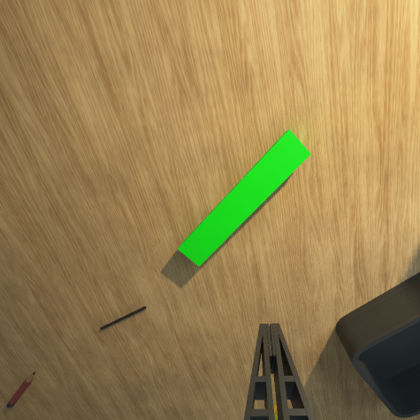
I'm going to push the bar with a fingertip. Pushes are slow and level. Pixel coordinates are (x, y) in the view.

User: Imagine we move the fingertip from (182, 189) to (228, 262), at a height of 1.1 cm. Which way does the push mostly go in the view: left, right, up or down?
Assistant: down

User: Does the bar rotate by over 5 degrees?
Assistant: Yes
